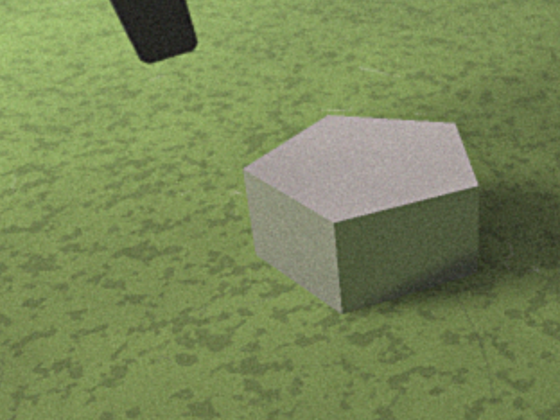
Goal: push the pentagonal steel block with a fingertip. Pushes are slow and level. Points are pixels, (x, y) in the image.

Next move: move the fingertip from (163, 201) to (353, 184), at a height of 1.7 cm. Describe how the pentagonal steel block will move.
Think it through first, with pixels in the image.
In the image, it goes mostly right.
The center of mass is at (371, 202). Projected to the push's height, it's at (370, 184).
The push's line passes through the center of mass.
Pushing right, through the center of mass, slides it with almost no turn.
Answer: It slides along with almost no turn.
